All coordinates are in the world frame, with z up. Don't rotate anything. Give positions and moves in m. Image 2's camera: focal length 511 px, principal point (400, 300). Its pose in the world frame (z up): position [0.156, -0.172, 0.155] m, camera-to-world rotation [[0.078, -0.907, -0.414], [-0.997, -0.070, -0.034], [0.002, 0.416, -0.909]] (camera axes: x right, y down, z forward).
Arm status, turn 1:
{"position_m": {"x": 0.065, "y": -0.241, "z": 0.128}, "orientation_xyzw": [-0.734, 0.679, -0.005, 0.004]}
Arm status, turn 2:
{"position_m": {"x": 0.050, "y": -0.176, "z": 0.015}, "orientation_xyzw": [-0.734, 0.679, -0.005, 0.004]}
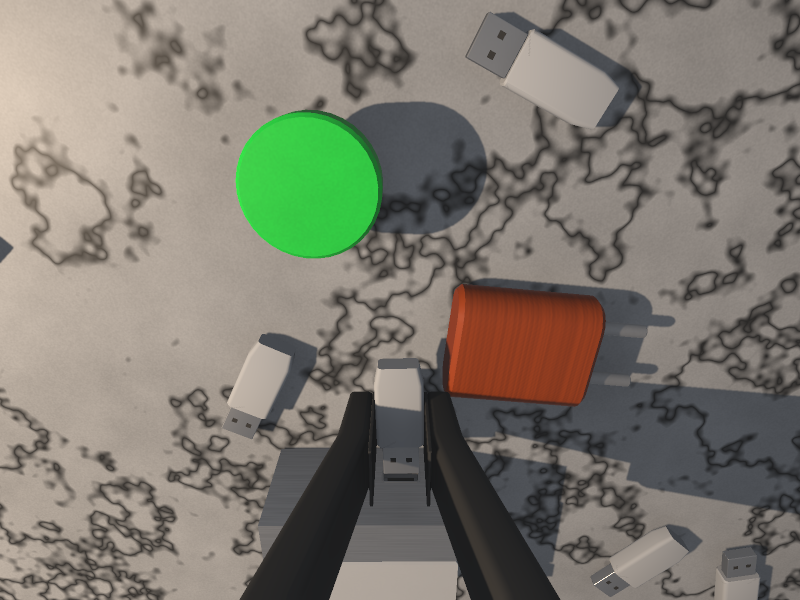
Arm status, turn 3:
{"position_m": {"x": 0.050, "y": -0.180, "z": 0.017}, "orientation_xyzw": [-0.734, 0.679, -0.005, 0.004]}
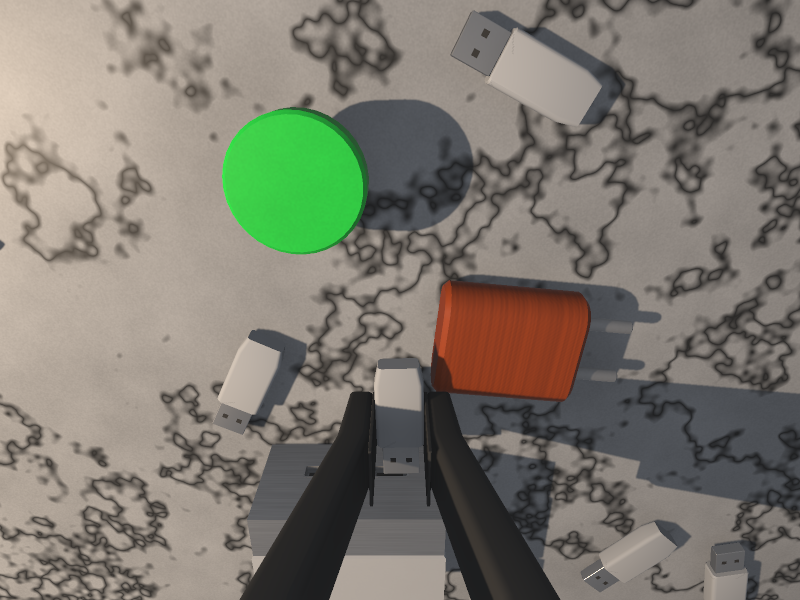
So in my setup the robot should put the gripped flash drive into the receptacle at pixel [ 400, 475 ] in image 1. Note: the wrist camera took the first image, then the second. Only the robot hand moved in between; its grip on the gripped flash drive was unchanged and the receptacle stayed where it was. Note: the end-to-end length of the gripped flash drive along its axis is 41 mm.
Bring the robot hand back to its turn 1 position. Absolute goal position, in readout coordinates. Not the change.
{"x": 0.065, "y": -0.241, "z": 0.128}
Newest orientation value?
[-0.734, 0.679, -0.005, 0.004]
